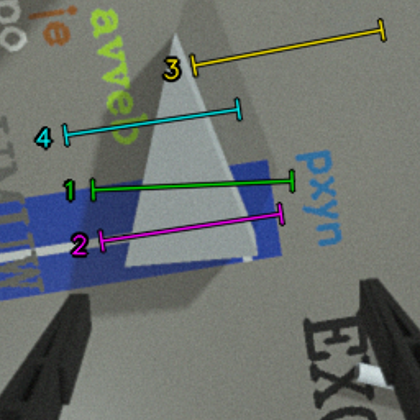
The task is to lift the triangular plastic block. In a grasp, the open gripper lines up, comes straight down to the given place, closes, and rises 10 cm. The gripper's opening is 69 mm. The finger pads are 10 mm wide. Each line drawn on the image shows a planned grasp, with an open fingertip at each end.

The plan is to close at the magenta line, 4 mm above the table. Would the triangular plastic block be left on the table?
No
